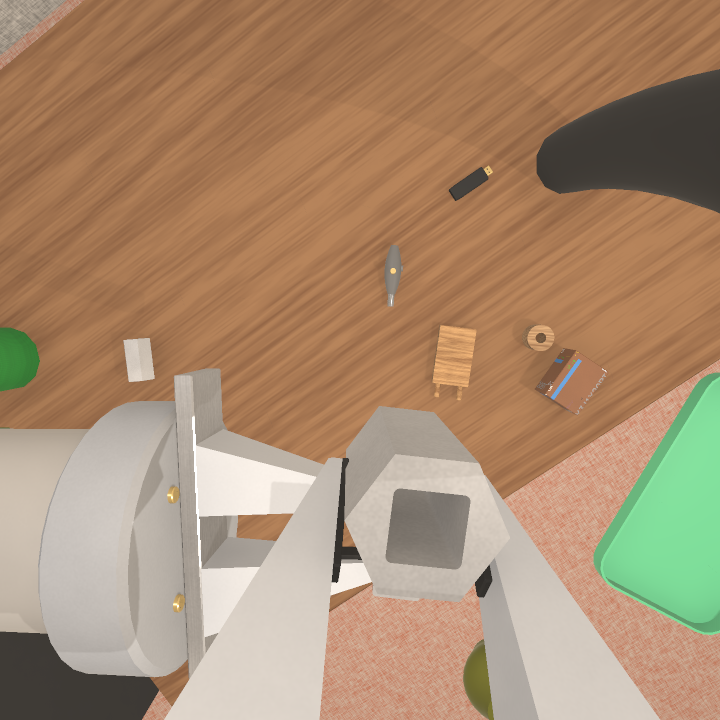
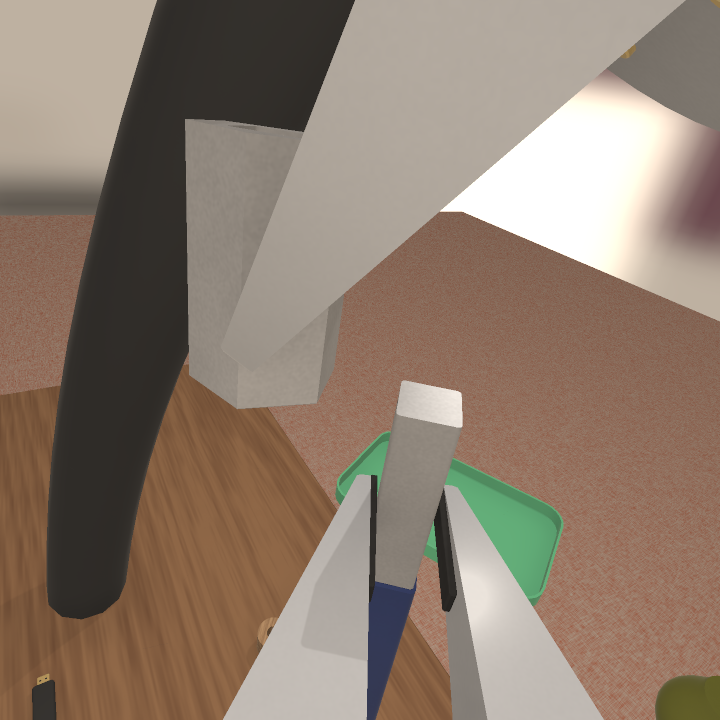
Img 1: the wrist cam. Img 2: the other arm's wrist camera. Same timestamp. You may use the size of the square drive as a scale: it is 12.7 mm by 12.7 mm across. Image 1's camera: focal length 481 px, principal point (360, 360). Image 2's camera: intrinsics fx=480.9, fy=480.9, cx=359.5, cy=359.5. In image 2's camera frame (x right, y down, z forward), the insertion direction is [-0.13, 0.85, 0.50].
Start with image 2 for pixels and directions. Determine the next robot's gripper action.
Swing the gripped hex adapter's tail end 4° toward the camera, pivoting on its leading end. Move the gripped hex adapter 33.1 mm right. Then guide it straight on.
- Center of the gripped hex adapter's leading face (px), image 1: (400, 455)
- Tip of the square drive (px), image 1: (398, 576)
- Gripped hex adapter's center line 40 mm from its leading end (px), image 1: (424, 520)
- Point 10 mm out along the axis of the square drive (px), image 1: (399, 597)
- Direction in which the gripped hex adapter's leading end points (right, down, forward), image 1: [-0.02, -0.09, 1.00]
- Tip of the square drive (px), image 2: (430, 402)
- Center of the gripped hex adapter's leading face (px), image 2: (265, 373)
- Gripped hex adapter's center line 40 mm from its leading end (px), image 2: (279, 155)
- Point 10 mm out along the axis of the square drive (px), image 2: (441, 359)
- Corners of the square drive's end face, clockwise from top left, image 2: (401, 379), (461, 391), (462, 428), (395, 414)
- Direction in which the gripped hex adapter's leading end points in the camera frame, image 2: [-0.14, 0.88, 0.45]
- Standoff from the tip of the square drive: 1.0 mm
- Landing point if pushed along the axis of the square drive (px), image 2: (265, 377)
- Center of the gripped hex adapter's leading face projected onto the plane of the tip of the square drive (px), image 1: (400, 454)
